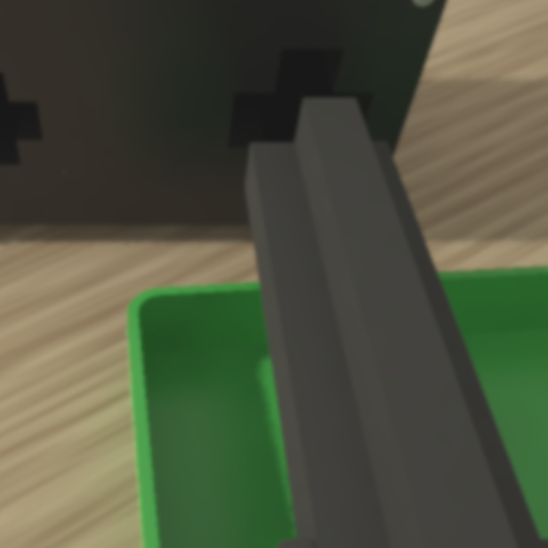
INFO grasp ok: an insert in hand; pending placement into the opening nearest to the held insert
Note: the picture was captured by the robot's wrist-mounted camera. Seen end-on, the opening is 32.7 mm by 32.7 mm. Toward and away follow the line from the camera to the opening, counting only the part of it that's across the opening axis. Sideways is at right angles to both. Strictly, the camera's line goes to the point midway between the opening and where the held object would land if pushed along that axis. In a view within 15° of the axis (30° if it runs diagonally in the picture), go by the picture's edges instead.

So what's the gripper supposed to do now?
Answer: It's lined up and straight, so slide it straight in.
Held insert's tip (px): (313, 164)
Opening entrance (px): (298, 121)
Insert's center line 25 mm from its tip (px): (332, 237)
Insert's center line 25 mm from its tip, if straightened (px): (332, 237)
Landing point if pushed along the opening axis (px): (302, 119)
